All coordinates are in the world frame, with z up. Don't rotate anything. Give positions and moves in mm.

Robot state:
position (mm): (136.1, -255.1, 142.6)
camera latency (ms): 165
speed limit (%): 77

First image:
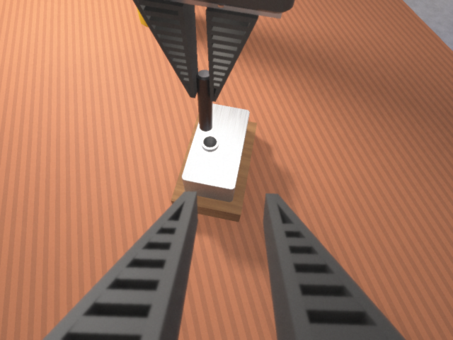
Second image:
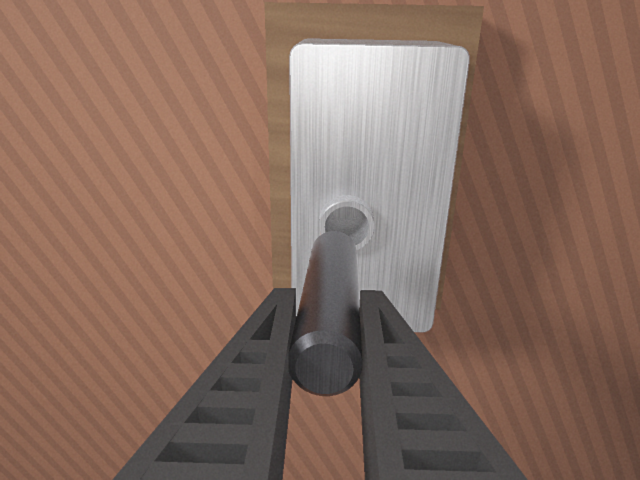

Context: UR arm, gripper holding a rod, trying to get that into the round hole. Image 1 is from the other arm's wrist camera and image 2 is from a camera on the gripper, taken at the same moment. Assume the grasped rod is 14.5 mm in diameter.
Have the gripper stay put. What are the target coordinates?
(136.1, -255.1, 142.6)
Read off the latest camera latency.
165 ms
